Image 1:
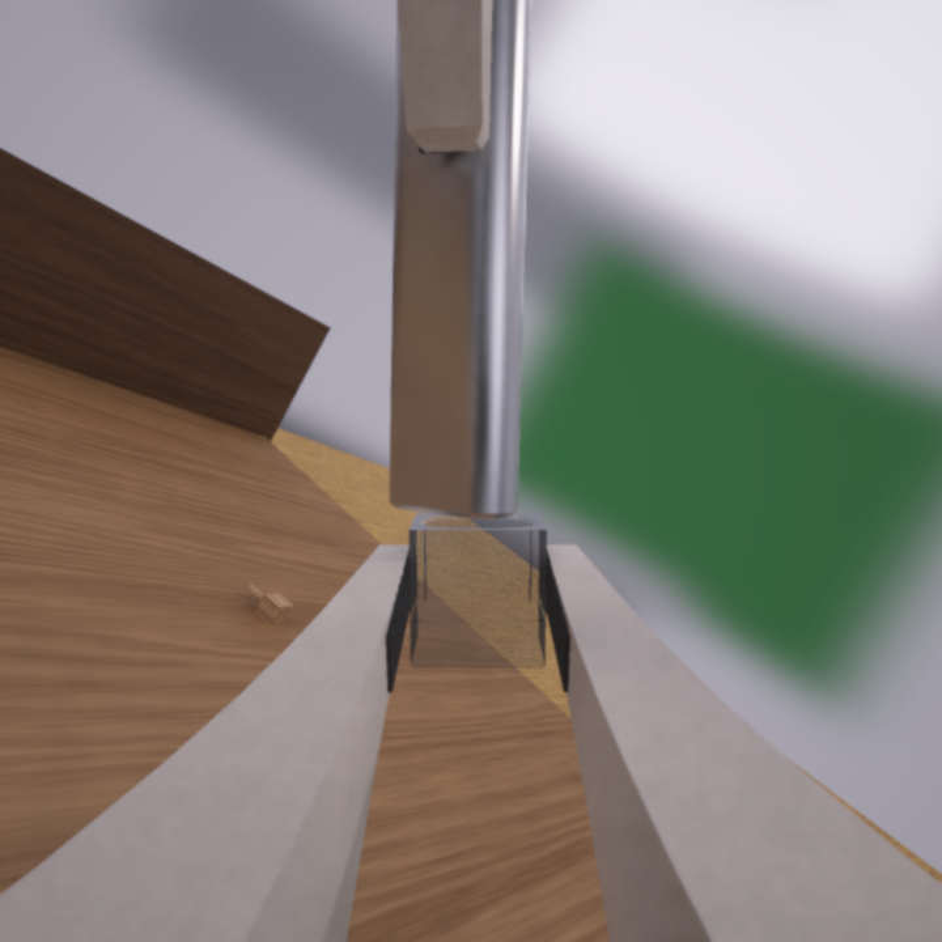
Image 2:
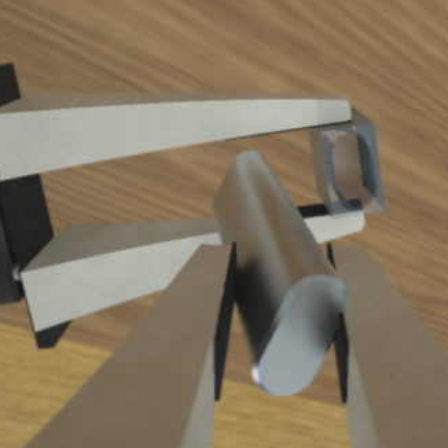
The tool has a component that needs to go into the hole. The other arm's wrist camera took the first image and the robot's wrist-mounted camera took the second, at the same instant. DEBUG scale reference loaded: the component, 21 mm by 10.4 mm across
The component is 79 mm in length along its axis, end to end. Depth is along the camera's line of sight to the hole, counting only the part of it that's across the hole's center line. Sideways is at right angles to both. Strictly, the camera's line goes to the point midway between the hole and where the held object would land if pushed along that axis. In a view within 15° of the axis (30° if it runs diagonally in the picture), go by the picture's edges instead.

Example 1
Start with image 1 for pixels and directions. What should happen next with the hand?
Tilt the component's tail end 3.3° closer to the camera, pivoting on its leading end. Roll it 35.4° counterclockwise, as seen from its tail end. Shift the component 4.5 mm right and 31.9 mm farther from the camera. Then push it straight in.

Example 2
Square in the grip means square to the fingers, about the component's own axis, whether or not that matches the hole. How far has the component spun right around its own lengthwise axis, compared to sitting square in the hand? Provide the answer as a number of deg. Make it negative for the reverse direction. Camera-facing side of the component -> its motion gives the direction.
-26.6

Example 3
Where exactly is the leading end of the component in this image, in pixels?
(451, 510)

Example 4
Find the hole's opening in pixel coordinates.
(477, 521)

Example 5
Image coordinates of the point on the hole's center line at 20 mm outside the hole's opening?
(477, 420)

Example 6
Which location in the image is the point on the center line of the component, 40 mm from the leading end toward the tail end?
(457, 232)

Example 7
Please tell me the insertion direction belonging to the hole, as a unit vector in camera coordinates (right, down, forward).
[0.00, 0.99, 0.12]

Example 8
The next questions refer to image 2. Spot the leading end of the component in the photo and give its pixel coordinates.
(240, 186)

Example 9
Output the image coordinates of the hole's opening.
(353, 171)

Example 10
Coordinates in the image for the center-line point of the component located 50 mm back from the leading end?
(271, 262)

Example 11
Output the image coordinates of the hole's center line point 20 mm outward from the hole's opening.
(371, 192)

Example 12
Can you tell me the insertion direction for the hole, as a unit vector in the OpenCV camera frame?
[-0.09, -0.21, 0.97]

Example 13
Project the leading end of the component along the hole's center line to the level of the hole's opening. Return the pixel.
(238, 178)

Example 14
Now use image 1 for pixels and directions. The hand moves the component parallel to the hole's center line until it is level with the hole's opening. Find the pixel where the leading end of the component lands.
(451, 567)
